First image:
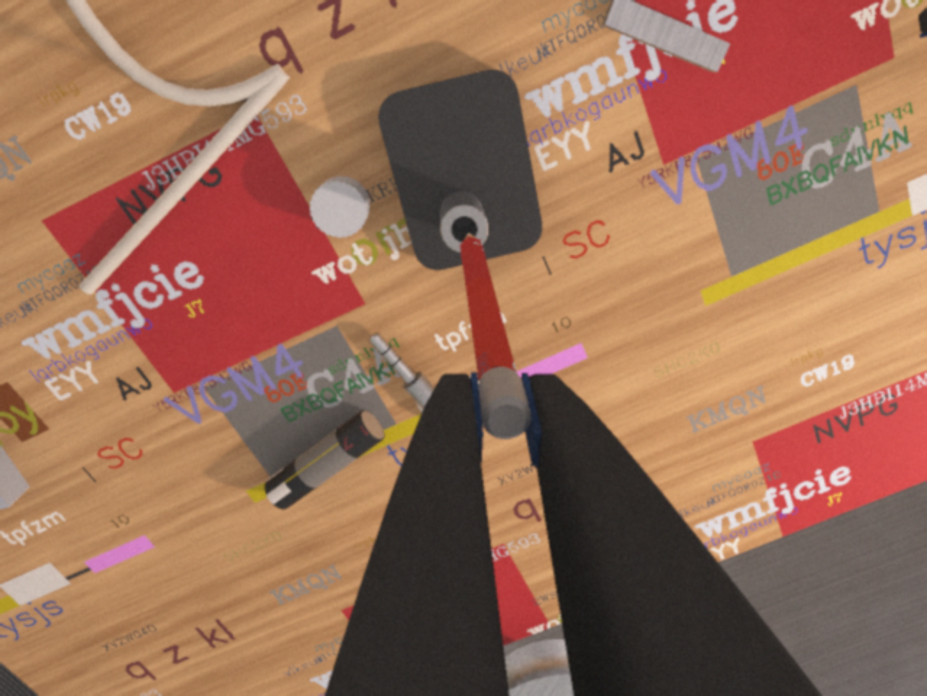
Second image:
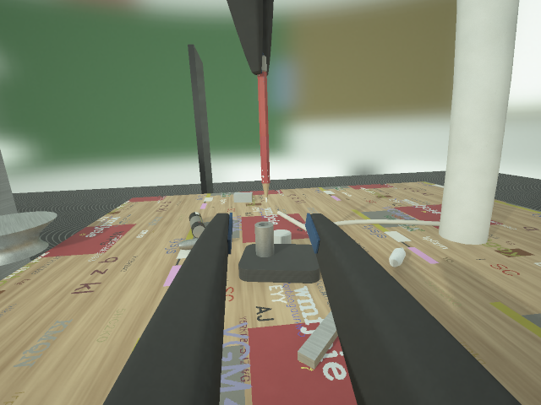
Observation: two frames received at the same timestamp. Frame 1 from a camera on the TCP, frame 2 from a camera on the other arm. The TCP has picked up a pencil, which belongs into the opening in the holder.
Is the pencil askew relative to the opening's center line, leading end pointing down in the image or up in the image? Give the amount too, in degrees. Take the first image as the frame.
0.0°

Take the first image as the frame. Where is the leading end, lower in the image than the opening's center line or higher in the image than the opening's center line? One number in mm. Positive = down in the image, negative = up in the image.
-3

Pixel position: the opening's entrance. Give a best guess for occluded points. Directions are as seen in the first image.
(464, 229)

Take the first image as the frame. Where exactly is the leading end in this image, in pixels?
(468, 234)

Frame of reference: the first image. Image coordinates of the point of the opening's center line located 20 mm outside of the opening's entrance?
(466, 242)

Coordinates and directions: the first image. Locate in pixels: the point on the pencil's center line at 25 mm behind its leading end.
(472, 253)

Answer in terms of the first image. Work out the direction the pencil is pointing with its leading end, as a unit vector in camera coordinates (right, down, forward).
[-0.07, -0.40, 0.92]

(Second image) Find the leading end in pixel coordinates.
(266, 202)

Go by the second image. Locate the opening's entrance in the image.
(264, 224)

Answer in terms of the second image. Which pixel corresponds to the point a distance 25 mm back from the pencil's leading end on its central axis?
(265, 176)

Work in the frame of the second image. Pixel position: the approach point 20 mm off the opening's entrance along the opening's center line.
(263, 204)

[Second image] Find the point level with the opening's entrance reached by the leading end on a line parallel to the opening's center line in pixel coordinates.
(267, 224)

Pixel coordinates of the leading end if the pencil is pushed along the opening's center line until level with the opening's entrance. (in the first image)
(465, 220)
